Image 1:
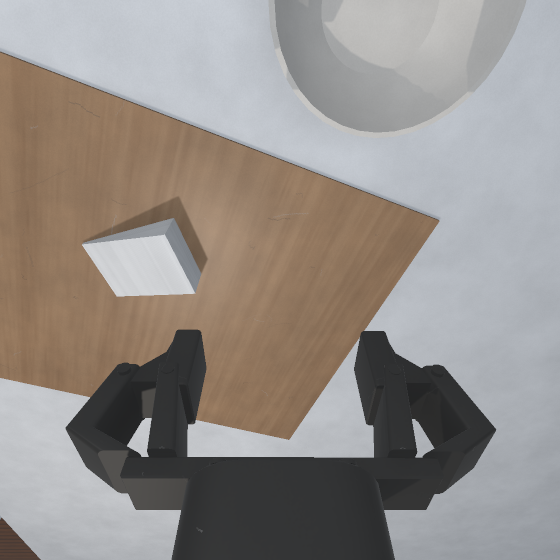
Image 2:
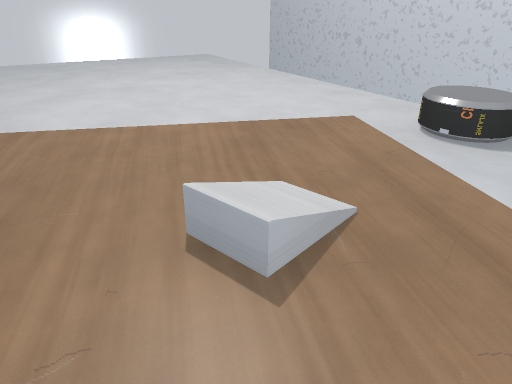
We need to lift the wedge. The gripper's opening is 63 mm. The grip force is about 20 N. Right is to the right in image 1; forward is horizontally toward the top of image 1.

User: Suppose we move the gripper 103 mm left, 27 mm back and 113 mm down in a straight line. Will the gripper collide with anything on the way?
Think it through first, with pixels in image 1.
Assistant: Path of the gripper's tip: (280, 350) to (134, 261)
Height above the table: 155 mm to 41 mm
Nothing is in the way.
Answer: No.
